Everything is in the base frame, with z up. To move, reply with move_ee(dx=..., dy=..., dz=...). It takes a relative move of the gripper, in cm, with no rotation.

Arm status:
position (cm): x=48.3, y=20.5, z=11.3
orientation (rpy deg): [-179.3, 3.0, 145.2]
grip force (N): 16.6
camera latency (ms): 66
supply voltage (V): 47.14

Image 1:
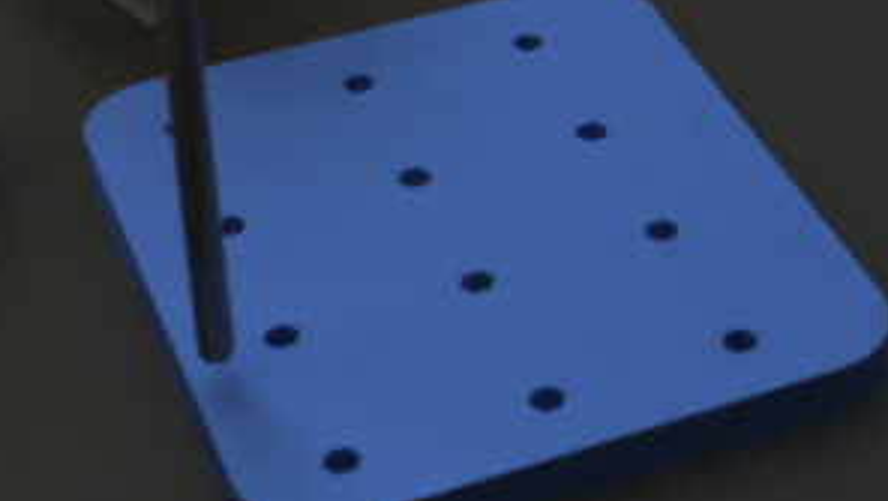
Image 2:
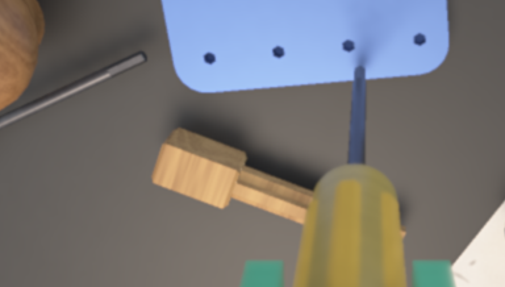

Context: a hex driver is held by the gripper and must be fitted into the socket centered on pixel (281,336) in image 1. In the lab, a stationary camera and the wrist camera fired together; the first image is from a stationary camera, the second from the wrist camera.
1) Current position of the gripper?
x=48.3, y=20.5, z=11.3

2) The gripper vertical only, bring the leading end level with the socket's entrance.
move_ee(dx=0.0, dy=0.0, dz=-0.2)
